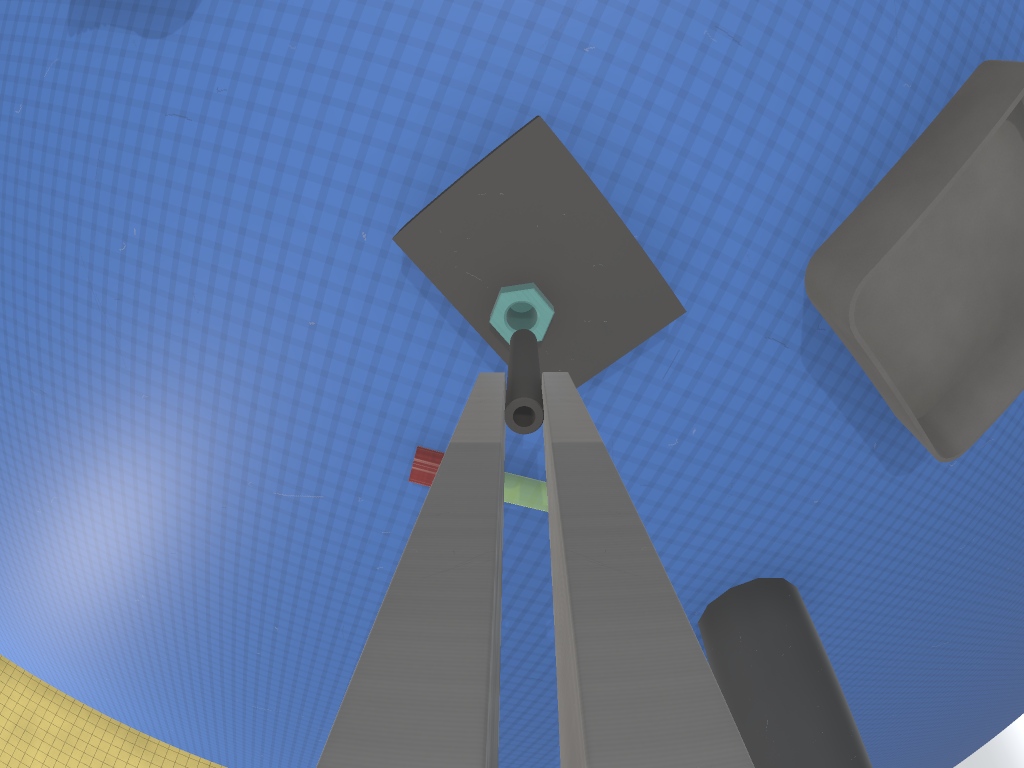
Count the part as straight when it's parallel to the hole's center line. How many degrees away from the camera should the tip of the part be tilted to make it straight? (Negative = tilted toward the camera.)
-9°

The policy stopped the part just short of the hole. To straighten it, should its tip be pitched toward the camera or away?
Its tip should be pitched toward the camera.

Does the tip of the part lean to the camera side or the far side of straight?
It leans to the far side, by 9°.

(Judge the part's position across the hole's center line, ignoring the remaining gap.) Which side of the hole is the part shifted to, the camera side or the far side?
The far side, 3 mm.

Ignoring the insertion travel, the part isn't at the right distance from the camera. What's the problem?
It's too far from the camera.
